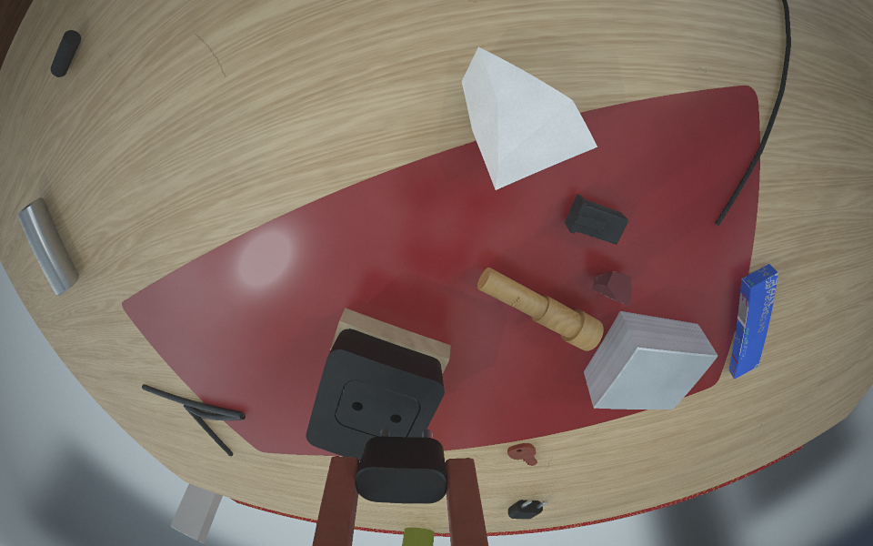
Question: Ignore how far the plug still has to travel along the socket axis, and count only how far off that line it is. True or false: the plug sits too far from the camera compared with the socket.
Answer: True
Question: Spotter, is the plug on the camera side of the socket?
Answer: No
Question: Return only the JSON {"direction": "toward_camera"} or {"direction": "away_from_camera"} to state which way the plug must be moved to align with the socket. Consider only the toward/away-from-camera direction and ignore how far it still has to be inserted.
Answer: {"direction": "toward_camera"}
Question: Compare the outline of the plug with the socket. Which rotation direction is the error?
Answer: Counterclockwise
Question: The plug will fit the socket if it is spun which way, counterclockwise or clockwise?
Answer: clockwise
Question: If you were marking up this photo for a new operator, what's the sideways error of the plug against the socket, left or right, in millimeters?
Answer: Right, 14.6 mm
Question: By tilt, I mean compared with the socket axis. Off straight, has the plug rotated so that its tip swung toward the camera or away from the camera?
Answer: Away from the camera
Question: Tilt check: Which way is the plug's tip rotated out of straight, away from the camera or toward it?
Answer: The tip is rotated 12° away from the camera.
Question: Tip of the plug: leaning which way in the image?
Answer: Right
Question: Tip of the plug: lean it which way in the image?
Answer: Left
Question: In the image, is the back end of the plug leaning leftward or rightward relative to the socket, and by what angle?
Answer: Leftward, 3°
